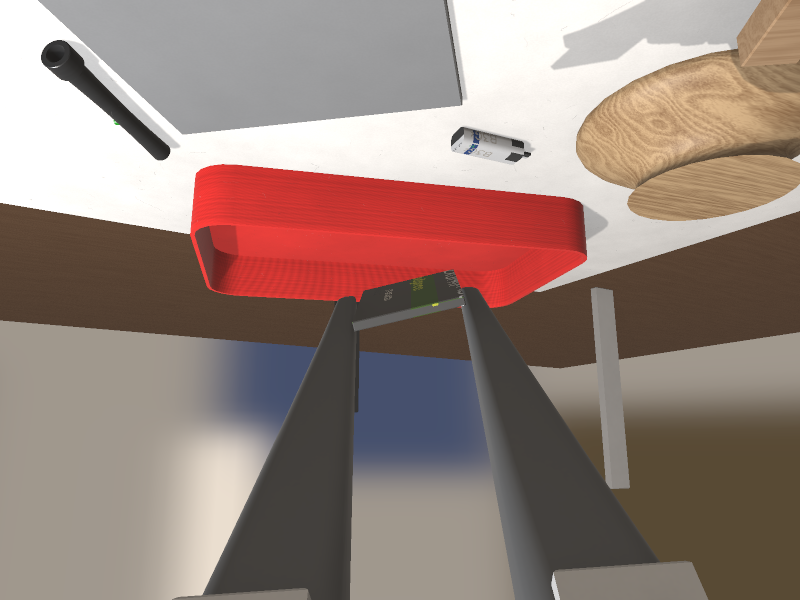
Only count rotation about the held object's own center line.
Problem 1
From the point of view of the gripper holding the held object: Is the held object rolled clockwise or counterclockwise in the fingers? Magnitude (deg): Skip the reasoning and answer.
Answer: counterclockwise, 9°

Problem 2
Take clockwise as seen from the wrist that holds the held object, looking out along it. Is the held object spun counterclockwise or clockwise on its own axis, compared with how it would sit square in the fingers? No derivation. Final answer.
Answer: counterclockwise

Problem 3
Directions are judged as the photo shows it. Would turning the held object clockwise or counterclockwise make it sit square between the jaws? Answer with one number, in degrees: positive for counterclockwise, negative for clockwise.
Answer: -9

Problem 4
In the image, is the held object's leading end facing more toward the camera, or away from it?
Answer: away
